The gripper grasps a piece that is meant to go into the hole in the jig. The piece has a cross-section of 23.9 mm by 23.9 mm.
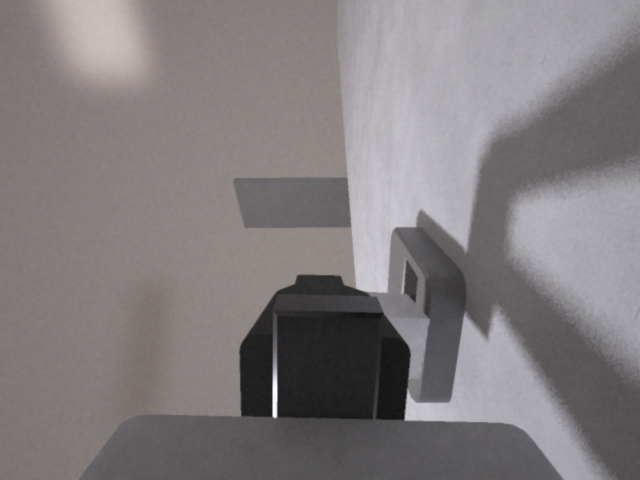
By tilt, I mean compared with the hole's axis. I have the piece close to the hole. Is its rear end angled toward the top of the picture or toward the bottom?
Top
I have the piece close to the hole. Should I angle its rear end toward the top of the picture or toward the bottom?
Bottom
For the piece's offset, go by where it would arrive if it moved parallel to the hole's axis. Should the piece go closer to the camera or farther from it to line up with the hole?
Farther
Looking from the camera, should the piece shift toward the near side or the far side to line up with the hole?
Far side
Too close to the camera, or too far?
Too close.
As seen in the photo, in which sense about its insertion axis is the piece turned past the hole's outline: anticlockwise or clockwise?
anticlockwise
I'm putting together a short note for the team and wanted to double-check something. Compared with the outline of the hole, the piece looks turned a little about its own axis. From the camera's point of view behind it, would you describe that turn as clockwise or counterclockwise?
Counterclockwise
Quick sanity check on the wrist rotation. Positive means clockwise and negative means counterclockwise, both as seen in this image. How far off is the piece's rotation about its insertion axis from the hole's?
-7°
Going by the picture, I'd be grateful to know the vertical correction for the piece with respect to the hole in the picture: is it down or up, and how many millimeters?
Up, 19 mm
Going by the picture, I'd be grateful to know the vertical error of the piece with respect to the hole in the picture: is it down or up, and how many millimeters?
Down, 19 mm
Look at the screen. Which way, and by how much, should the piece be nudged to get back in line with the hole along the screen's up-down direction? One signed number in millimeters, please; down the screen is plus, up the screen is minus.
-19 mm
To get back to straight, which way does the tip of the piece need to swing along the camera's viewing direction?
Toward the camera
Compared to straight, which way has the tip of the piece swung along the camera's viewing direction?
Away from the camera
